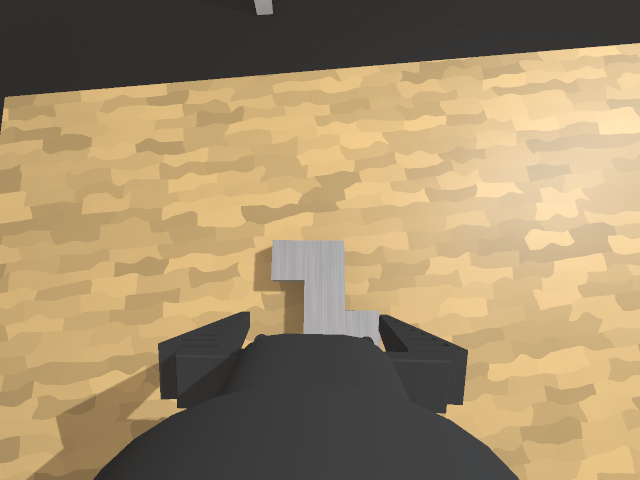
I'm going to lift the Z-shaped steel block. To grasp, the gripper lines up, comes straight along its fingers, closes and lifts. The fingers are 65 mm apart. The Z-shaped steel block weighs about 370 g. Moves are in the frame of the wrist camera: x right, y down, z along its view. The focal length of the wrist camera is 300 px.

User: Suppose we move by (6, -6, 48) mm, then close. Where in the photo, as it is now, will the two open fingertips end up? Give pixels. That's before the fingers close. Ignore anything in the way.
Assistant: (275, 291) and (373, 293)

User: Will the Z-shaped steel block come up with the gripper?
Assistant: Yes.

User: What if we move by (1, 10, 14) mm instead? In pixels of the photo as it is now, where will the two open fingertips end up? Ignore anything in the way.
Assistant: (257, 331) and (375, 333)

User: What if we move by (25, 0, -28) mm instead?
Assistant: (295, 337) and (454, 341)

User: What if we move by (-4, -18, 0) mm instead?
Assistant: (242, 282) and (371, 285)

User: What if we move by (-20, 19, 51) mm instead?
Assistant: (238, 328) and (334, 330)

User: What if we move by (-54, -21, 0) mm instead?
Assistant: (142, 276) and (271, 280)

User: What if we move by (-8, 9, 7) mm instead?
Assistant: (237, 331) and (360, 334)

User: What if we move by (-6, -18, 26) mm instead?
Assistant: (250, 276) and (360, 279)
